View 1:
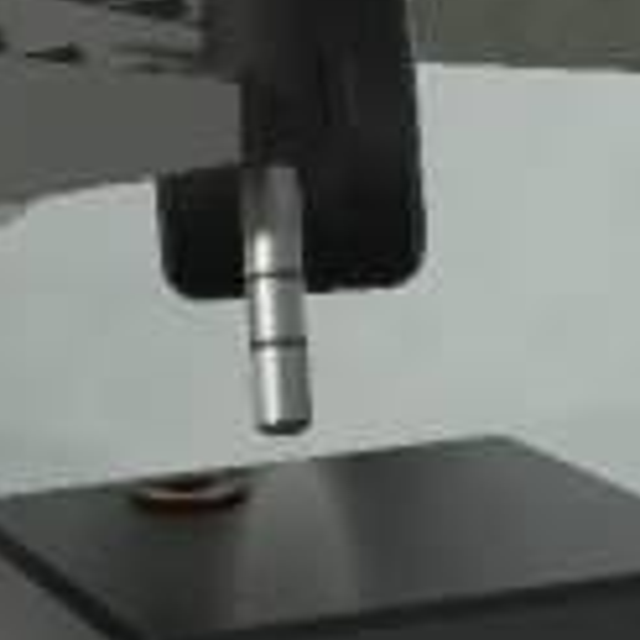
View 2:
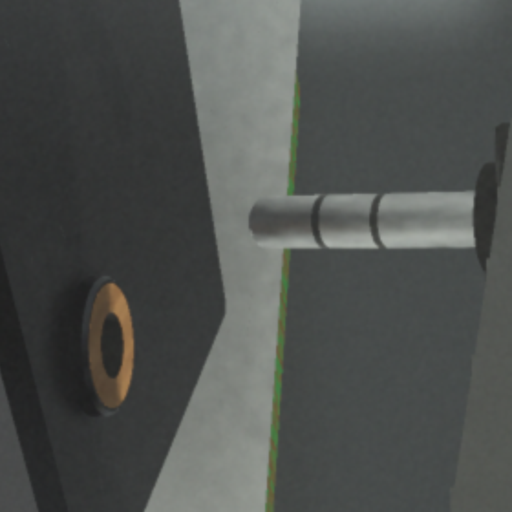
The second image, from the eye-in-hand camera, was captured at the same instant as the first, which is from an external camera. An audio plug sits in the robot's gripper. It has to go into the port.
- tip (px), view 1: (284, 433)
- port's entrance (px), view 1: (188, 486)
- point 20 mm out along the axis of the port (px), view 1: (181, 316)
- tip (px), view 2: (258, 222)
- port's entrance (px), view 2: (112, 345)
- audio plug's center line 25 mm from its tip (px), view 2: (448, 219)
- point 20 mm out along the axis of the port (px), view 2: (311, 336)
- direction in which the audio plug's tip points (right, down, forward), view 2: [-0.94, 0.00, 0.34]
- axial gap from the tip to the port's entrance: 10.9 mm
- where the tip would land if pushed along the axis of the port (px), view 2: (169, 226)
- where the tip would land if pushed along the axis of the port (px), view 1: (287, 530)
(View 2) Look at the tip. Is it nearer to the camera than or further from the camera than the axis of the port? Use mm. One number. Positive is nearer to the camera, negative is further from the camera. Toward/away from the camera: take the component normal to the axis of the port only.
-21.8
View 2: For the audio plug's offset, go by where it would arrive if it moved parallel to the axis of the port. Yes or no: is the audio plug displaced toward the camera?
No
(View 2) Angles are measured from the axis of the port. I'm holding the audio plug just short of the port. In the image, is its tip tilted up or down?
Up
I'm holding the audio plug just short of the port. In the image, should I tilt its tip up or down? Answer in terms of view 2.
Down
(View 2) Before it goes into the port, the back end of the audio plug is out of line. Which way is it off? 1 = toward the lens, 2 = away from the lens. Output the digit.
1
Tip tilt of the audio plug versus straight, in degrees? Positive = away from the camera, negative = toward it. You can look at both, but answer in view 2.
+20°
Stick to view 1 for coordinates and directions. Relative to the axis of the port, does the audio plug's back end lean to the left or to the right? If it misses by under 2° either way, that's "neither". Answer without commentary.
neither
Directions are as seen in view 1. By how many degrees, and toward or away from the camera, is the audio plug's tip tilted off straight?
20 degrees, toward the camera.
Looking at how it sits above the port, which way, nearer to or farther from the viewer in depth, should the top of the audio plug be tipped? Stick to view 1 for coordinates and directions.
Toward the viewer
